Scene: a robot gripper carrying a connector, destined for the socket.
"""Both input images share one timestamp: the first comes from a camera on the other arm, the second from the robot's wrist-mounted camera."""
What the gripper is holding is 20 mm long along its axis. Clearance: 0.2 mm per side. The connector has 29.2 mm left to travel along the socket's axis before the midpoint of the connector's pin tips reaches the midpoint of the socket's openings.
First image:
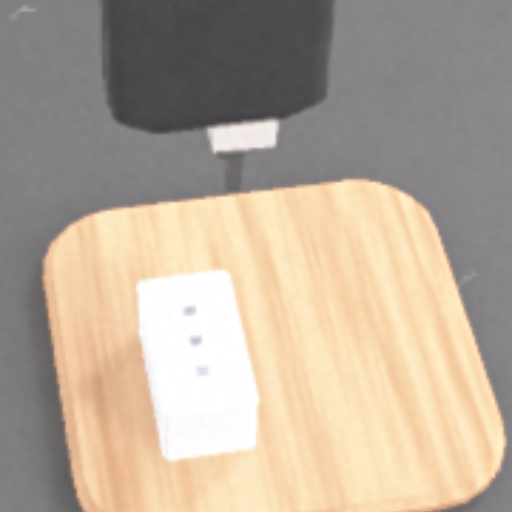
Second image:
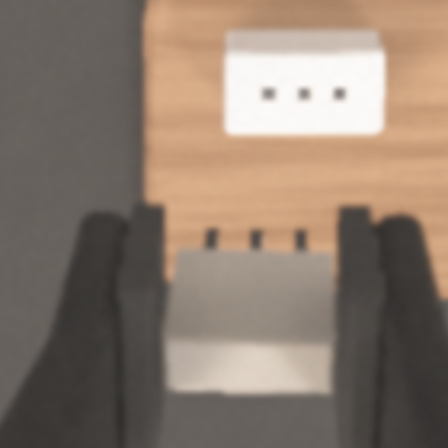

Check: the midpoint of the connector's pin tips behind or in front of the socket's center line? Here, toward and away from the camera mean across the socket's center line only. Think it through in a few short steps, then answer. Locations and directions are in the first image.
The first image: tip at (223, 153), socket at (195, 338)
The second image: tip at (256, 233), socket at (304, 94)
Let g be the gap along the axis, d the offset away from the first image's camera, and s the offset to the right in the first image
s ≈ 2.1 mm
In the first image it looks 14.1 mm out along the axis: 0.6 g + 0.8 d - 0.01 s = 14.1
In the second image it looks -4.8 mm across the axis (right is positive): 0.96 d - 0.28 s = -4.8
Solving: g = 29.4 mm, d = -4.4 mm
Final answer: In front
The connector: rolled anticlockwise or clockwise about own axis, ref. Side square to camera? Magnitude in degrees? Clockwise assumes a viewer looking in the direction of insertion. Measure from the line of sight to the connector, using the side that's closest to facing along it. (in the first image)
14 degrees anticlockwise
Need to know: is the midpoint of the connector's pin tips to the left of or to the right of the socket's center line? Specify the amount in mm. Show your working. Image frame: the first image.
Tip at (223, 153), socket at (195, 338)
Gap along the axis ≈ 29.2 mm
Pushed straight in, it lands at (219, 377)
Its miss has a component of 23.6 px to the right
Scale that way ≈ 10.97 px/mm
Offset = 23.6 / 10.97 = 2.2 mm
Final answer: 2.2 mm right
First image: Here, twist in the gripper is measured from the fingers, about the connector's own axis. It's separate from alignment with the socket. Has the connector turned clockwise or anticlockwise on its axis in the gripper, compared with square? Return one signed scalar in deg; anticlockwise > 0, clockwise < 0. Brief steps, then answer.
Across its tip, its midline runs from (217, 154) to (230, 153)
Square in the fingers, that would run from (217, 154) to (230, 153)
So it's rolled about 0°
Final answer: 0
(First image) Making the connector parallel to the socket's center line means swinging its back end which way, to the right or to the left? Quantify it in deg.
3 degrees left
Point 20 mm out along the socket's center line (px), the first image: (196, 192)
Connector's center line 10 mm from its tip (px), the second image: (253, 296)
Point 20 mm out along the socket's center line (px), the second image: (311, 174)
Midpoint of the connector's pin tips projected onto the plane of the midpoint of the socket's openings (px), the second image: (257, 106)
